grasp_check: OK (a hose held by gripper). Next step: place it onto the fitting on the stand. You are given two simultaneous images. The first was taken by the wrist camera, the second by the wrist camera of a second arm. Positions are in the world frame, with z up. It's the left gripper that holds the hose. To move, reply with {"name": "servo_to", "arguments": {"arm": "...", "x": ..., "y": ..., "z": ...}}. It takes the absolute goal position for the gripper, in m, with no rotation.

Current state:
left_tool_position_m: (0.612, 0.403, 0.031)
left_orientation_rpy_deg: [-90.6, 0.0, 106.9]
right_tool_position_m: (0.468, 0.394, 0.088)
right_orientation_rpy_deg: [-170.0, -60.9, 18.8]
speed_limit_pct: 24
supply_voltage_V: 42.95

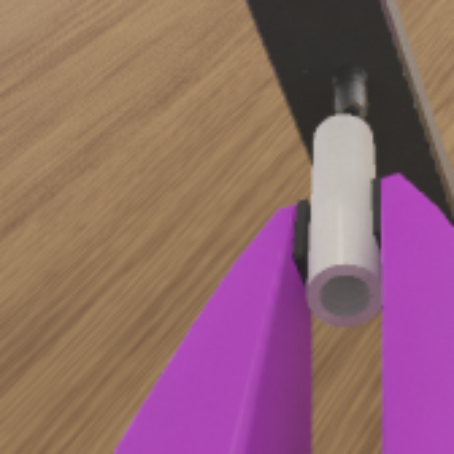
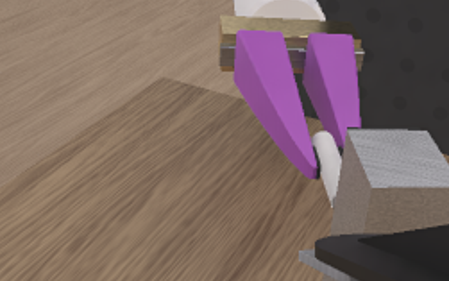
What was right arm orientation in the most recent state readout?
[-170.0, -60.9, 18.8]
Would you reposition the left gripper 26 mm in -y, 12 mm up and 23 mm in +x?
{"name": "servo_to", "arguments": {"arm": "left", "x": 0.635, "y": 0.377, "z": 0.043}}
